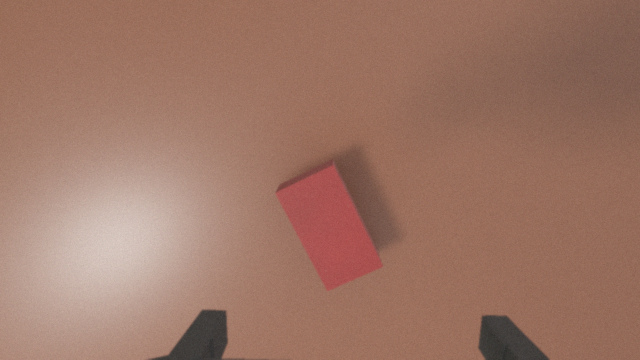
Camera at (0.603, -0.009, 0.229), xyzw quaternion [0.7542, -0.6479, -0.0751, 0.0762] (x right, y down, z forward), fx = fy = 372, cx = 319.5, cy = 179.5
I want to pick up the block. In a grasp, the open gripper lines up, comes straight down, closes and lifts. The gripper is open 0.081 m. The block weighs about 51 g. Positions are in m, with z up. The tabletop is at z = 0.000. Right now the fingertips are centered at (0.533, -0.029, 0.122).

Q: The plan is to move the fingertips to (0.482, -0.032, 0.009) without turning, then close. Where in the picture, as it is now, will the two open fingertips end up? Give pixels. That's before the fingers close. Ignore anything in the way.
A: (270, 293) and (395, 295)

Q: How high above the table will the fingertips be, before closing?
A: 0.009 m

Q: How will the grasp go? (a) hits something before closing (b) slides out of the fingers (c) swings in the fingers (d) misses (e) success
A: d
